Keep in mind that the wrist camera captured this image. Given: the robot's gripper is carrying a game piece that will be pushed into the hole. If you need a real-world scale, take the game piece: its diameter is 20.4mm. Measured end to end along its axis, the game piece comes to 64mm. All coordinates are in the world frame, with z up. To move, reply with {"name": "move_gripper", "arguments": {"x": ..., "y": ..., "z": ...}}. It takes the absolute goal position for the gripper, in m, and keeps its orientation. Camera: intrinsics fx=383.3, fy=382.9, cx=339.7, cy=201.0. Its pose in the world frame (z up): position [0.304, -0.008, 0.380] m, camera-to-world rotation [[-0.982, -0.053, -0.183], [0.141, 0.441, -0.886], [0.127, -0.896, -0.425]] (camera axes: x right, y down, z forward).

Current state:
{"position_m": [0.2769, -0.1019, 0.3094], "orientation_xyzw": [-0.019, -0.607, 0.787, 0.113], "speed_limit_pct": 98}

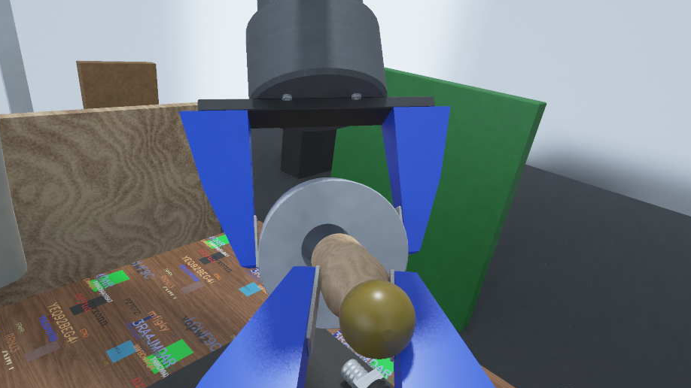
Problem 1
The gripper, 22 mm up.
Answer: {"name": "move_gripper", "arguments": {"x": 0.2769, "y": -0.1019, "z": 0.3314}}

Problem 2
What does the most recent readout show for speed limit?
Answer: 98%
